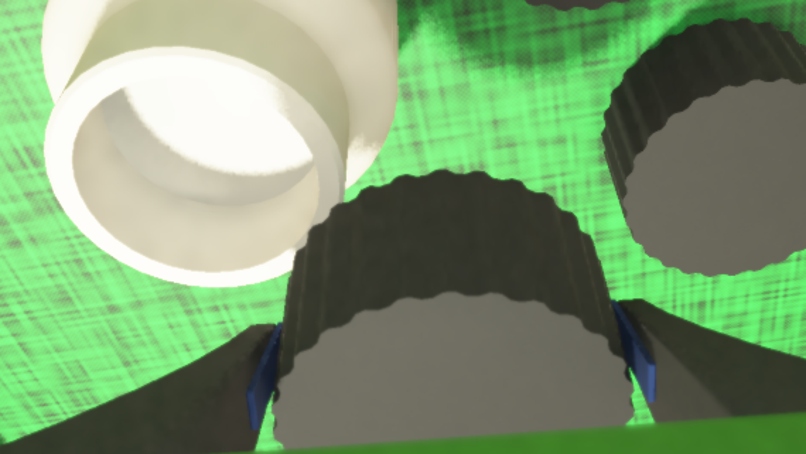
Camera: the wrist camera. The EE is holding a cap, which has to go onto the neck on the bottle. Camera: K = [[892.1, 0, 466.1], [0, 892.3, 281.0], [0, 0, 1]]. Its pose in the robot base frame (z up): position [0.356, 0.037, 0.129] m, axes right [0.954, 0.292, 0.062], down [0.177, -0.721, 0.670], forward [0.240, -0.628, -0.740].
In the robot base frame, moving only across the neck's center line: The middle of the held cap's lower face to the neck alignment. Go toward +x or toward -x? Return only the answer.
-x
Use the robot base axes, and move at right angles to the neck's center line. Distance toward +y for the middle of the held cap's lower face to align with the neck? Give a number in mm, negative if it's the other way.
+4.7
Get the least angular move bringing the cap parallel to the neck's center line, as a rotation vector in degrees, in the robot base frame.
[0, 0, 0]
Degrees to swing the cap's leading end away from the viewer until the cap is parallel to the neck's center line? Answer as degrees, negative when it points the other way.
0
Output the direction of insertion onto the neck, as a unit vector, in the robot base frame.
[0.00, 0.00, -1.00]
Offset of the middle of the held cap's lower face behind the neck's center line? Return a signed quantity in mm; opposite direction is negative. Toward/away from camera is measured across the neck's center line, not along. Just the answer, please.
+8.5
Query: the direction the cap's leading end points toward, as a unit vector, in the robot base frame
[0.00, 0.00, -1.00]
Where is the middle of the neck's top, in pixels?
(198, 183)
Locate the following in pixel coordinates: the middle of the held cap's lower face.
(446, 298)
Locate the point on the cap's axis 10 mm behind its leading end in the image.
(450, 359)
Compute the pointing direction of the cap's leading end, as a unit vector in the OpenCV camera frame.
[-0.06, -0.67, 0.74]
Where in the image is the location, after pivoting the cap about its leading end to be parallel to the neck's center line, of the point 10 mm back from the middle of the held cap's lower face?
(450, 359)
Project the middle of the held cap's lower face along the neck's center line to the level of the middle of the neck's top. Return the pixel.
(444, 262)
